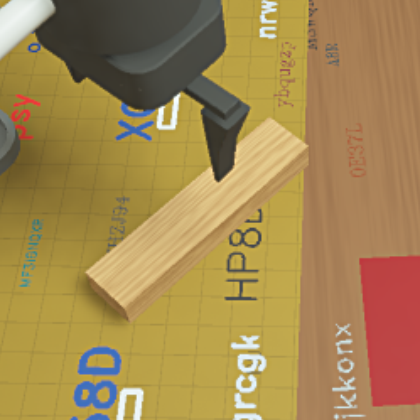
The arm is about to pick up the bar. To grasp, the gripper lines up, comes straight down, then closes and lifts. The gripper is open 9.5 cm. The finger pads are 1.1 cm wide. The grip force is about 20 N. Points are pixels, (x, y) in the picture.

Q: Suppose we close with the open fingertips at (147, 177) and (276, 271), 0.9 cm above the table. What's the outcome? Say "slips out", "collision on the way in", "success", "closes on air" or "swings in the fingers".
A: success
